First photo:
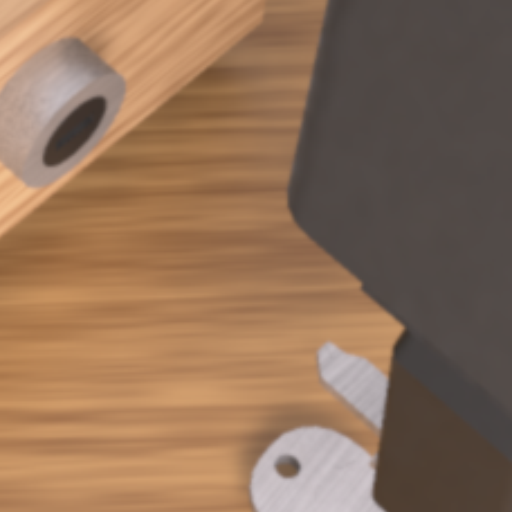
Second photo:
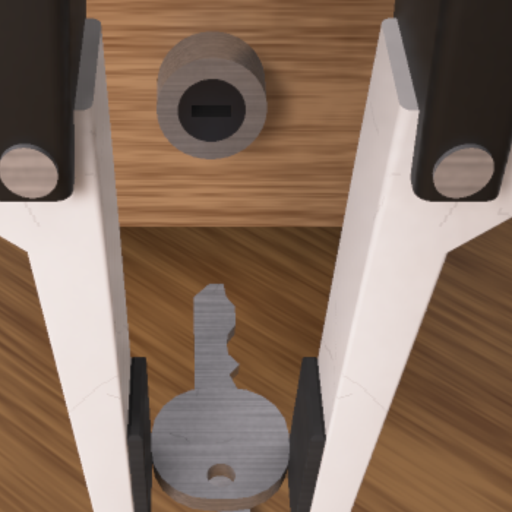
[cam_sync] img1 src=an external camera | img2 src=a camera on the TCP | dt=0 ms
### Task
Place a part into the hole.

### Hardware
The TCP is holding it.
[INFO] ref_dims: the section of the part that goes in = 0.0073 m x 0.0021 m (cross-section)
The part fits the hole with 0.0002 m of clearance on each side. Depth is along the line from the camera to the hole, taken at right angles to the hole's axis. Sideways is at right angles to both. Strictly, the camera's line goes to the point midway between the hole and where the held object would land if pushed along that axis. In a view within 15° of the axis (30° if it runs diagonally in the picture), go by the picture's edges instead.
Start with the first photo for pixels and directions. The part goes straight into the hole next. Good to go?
Yes. It's lined up and straight, so push it straight in.
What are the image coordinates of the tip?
(322, 349)
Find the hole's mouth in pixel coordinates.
(74, 131)
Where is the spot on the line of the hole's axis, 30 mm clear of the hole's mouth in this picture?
(223, 263)
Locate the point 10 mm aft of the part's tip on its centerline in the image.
(376, 398)
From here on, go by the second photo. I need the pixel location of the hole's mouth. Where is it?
(211, 111)
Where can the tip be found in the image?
(216, 288)
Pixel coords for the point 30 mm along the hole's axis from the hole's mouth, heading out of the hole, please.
(214, 213)
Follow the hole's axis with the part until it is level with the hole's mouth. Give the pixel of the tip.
(212, 111)
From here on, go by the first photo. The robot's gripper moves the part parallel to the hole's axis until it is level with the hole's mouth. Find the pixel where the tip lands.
(75, 131)
